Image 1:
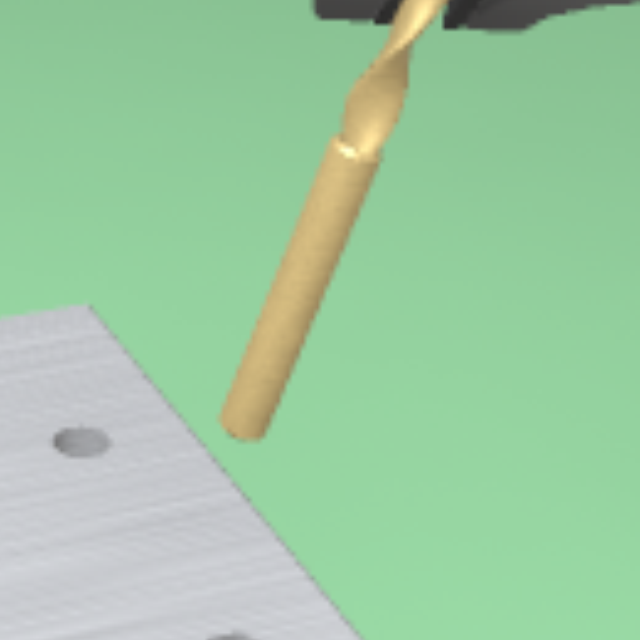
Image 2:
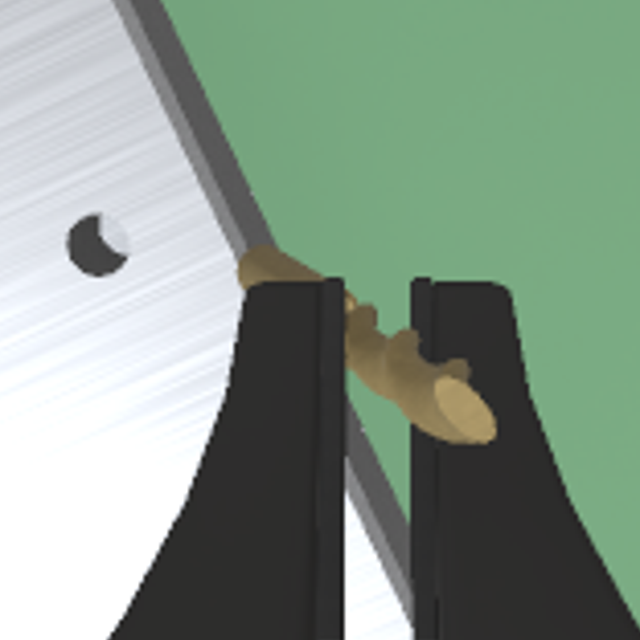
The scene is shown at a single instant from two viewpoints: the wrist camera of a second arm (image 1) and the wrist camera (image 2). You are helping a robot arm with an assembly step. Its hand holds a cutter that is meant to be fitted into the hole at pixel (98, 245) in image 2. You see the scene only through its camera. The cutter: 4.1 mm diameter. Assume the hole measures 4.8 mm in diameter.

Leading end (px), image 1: (240, 429)
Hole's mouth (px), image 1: (81, 442)
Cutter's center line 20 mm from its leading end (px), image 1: (331, 209)
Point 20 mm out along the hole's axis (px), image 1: (89, 218)
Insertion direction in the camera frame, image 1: [-0.01, 0.77, 0.63]
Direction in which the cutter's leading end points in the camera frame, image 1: [-0.27, 0.74, 0.62]
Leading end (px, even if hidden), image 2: (262, 271)
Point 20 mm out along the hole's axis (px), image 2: (43, 279)
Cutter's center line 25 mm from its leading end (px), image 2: (330, 317)
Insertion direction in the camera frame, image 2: [0.02, -0.18, 0.98]
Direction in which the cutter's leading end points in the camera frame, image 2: [-0.24, -0.17, 0.96]
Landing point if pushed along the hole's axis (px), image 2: (266, 266)
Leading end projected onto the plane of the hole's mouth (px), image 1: (237, 460)

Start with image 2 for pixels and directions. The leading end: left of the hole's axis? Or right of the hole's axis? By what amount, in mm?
12.8 mm right

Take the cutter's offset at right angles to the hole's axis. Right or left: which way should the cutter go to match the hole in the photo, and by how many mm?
Left, 12.8 mm

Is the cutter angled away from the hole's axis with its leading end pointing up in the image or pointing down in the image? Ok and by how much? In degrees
0 degrees

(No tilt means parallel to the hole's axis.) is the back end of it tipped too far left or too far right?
right

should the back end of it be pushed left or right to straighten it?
left

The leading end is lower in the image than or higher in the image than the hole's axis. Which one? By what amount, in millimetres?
1.6 mm lower

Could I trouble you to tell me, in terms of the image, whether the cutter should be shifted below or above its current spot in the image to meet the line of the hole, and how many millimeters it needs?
Above, 1.6 mm

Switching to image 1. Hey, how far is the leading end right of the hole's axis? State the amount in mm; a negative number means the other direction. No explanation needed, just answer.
12.8

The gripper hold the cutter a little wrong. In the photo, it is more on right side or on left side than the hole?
Right side
